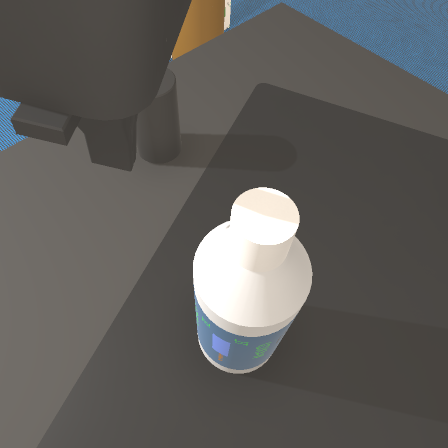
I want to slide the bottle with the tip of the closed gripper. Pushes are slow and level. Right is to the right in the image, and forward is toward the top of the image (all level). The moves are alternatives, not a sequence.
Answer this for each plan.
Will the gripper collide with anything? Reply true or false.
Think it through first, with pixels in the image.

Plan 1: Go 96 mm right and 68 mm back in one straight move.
Path of the gripper's tip: (113, 159) to (355, 310)
Height above the table: 167 mm to 167 mm
After 52 mm, a finger hits the bottle at (231, 212).
Answer: true

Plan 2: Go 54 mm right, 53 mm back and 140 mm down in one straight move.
Path of the gripper's tip: (113, 159) to (223, 355)
Height above the table: 167 mm to 28 mm
After 69 mm, the body of the gripper hits the bottle at (238, 232).
Answer: true

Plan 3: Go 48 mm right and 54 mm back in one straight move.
Path of the gripper's tip: (113, 159) to (221, 271)
Height above the table: 167 mm to 167 mm
Nothing is in the way.
Answer: false

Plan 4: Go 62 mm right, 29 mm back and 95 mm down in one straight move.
Path of the gripper's tip: (113, 159) to (239, 299)
Height above the table: 167 mm to 72 mm
After 57 mm, a finger hits the bottle at (199, 248).
Answer: true
